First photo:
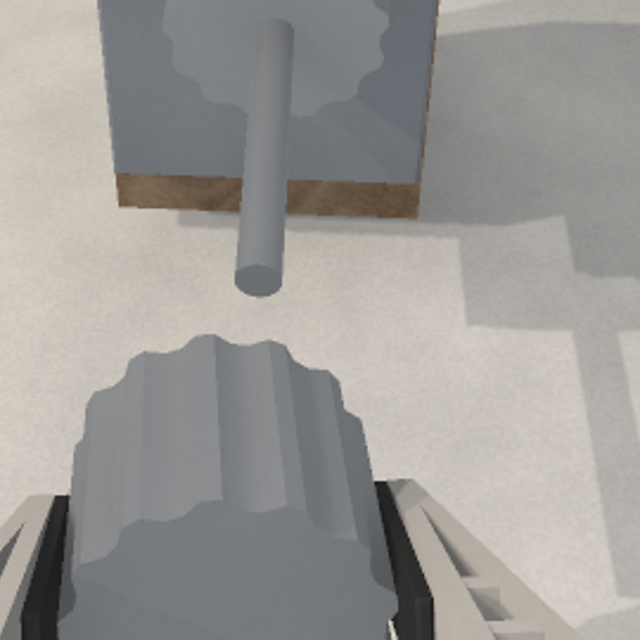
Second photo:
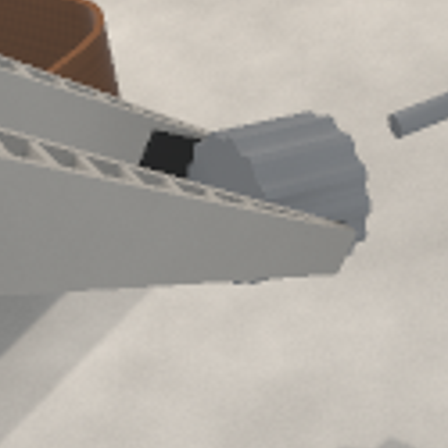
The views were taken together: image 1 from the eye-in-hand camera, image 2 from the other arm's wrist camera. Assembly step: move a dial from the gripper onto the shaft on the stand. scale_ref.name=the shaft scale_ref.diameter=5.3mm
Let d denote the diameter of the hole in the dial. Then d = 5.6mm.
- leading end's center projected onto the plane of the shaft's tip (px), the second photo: (389, 158)
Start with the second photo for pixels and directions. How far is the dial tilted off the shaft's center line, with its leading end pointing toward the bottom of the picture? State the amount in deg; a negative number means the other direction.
7
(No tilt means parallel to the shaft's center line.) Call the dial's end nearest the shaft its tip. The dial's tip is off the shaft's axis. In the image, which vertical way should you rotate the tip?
Up
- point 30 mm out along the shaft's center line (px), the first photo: (242, 521)
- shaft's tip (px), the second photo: (394, 126)
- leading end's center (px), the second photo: (324, 184)
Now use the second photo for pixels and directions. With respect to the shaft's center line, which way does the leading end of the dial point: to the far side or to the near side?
far side
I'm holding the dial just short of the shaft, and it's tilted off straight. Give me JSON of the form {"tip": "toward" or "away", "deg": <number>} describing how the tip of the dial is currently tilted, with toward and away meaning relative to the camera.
{"tip": "away", "deg": 14}
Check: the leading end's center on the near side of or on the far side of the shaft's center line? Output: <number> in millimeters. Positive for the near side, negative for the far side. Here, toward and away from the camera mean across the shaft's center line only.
-9.2
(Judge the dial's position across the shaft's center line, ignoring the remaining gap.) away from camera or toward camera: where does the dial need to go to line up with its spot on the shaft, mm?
toward camera, 9.2 mm
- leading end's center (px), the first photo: (219, 453)
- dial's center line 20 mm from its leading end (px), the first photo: (227, 598)
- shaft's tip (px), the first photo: (258, 281)
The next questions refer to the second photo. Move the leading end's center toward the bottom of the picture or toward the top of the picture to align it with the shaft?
up
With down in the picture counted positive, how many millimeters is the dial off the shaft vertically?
5.8 mm
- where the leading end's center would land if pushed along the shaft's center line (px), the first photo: (229, 339)
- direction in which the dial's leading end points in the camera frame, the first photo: [0.00, -0.42, 0.91]
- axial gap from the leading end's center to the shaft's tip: 15.5 mm
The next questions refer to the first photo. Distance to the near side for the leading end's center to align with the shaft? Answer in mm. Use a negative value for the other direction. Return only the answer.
10.5
